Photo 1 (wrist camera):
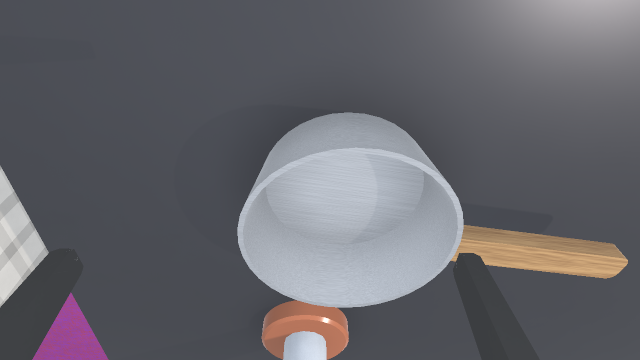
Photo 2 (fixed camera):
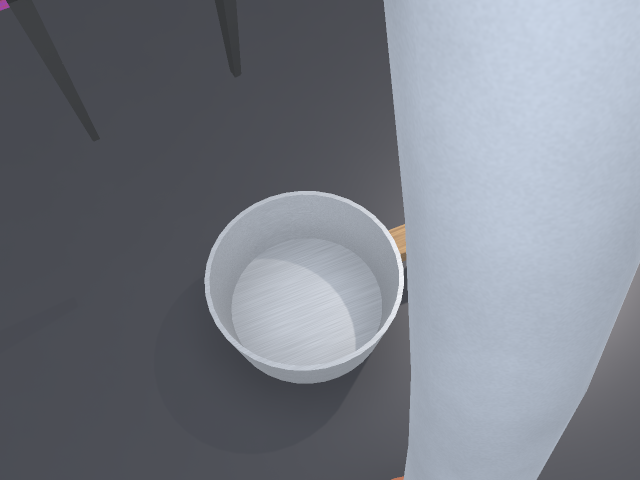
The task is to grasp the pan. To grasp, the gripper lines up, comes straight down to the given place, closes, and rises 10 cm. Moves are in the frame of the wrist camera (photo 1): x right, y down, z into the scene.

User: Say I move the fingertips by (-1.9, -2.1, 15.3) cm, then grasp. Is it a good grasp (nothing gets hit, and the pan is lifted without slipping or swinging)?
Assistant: No
